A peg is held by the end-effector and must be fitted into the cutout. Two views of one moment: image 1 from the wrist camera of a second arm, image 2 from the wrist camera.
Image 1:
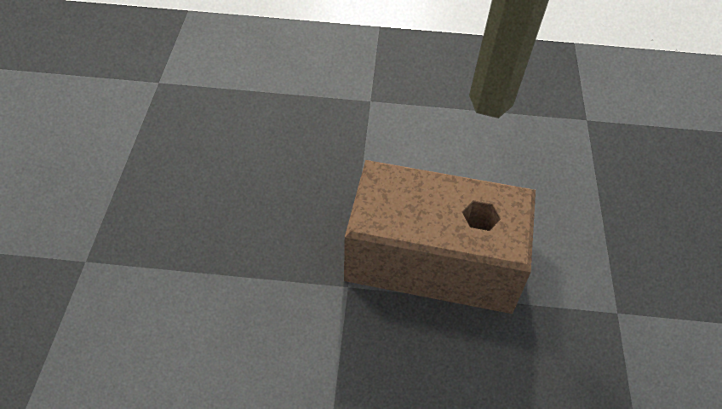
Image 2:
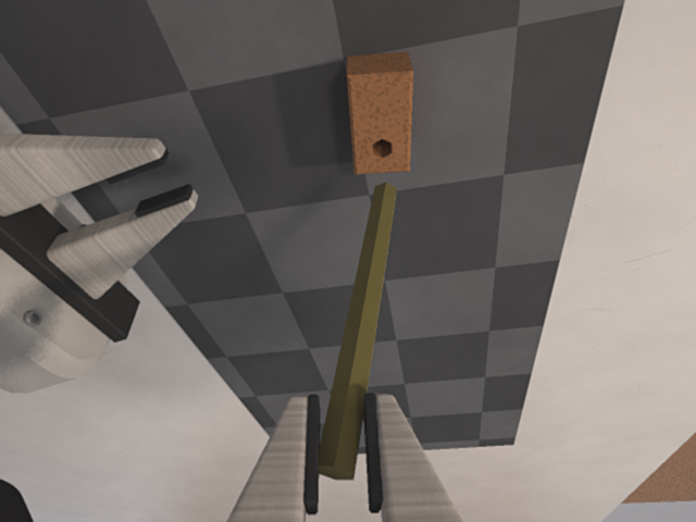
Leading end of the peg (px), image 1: [491, 100]
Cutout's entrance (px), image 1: [481, 215]
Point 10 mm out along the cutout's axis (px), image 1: [490, 184]
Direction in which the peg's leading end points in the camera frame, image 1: [0.00, 0.47, 0.88]
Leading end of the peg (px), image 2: [385, 192]
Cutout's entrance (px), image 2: [382, 148]
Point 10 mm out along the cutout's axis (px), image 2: [383, 164]
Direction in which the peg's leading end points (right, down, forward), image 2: [0.17, -0.71, 0.68]
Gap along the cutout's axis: 32 mm
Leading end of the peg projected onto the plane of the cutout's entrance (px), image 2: [380, 139]
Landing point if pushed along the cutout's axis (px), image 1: [462, 214]
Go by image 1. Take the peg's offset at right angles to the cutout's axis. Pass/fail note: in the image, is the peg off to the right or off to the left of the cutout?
Off to the left
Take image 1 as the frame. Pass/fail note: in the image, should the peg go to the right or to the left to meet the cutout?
To the right
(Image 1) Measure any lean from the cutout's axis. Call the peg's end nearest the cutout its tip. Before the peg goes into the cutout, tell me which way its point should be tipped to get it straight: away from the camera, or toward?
Toward
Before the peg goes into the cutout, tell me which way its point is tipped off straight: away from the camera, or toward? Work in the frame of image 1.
Away
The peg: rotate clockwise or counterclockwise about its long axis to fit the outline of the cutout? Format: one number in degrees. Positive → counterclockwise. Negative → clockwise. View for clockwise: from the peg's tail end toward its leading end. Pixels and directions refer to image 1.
5
